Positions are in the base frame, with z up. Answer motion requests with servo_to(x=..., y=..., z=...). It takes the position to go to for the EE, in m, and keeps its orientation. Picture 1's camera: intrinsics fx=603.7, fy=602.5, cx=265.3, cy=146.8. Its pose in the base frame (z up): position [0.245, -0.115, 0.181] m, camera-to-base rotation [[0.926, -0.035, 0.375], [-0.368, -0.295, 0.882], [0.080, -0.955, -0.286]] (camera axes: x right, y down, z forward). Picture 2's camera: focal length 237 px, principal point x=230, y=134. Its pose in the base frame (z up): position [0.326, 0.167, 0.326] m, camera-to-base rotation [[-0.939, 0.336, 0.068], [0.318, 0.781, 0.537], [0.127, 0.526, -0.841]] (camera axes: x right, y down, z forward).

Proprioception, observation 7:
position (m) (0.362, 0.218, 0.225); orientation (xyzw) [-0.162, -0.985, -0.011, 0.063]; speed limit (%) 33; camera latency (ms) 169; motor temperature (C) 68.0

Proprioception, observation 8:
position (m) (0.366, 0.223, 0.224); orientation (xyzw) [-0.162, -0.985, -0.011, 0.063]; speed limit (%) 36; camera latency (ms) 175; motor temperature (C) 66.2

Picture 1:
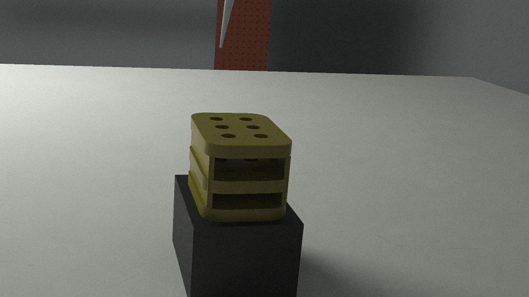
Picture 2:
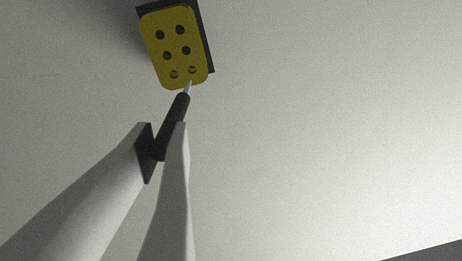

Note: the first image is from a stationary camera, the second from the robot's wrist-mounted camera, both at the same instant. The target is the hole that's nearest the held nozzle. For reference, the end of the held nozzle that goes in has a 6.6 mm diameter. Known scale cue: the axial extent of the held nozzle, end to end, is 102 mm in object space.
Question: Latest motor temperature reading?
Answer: 66.2 C

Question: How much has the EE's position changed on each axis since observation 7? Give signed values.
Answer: (0.004, 0.005, -0.001)

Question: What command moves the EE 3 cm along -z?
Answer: servo_to(x=0.366, y=0.223, z=0.194)
